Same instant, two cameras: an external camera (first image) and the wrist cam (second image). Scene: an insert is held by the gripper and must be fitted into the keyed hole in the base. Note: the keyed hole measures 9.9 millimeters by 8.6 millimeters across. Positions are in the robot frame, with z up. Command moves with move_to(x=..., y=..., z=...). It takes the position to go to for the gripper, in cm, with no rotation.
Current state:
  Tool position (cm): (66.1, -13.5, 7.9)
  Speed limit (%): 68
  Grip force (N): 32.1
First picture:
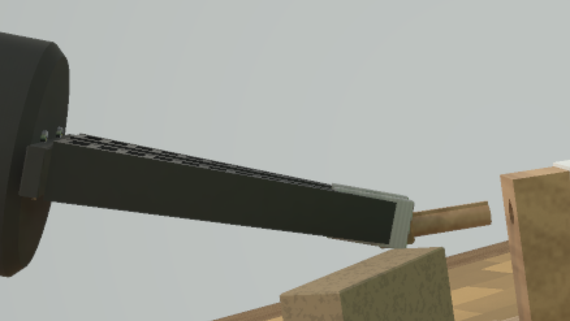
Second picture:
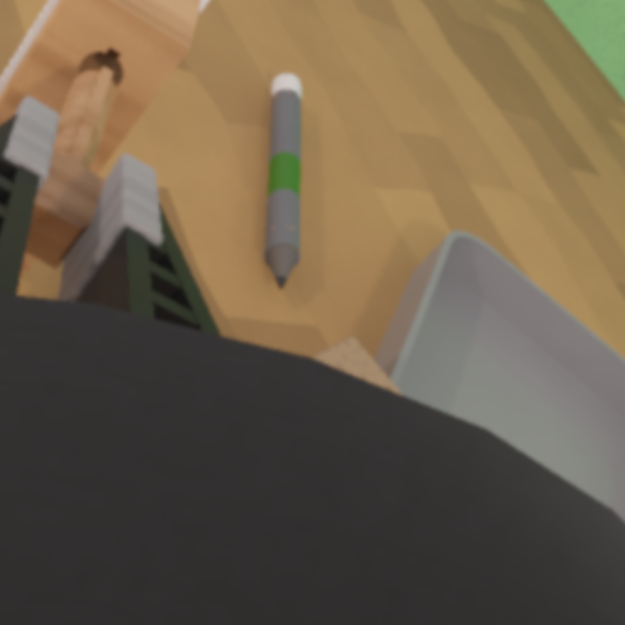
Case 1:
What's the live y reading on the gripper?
-13.5 cm
